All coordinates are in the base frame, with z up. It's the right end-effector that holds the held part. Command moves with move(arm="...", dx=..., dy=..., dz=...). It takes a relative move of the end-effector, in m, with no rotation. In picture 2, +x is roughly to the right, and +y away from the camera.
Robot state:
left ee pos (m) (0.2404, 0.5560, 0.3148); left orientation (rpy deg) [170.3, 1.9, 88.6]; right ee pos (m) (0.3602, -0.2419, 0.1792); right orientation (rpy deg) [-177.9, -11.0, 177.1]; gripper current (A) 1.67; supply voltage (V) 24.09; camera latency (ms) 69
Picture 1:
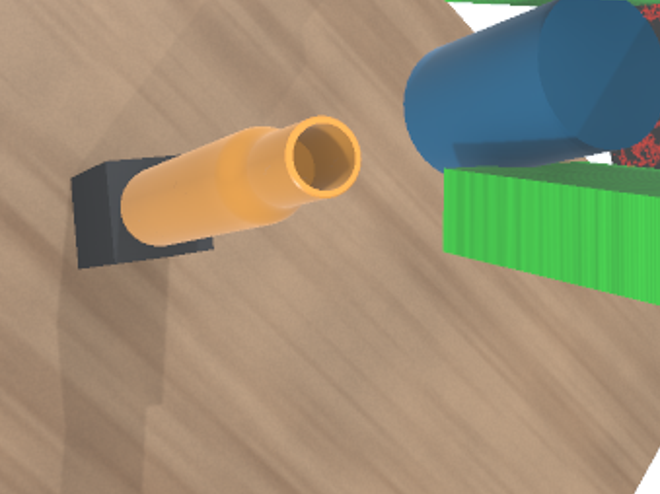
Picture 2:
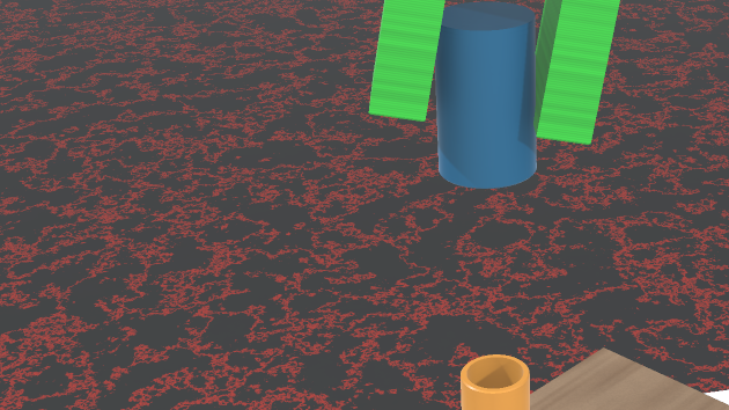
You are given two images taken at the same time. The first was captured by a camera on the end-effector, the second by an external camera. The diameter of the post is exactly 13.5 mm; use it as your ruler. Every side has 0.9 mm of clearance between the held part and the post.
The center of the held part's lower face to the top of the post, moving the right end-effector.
move(arm="right", dx=0.0005, dy=0.0000, dz=-0.0430)
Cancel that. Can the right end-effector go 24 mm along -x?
move(arm="right", dx=-0.0240, dy=0.0000, dz=0.0000)
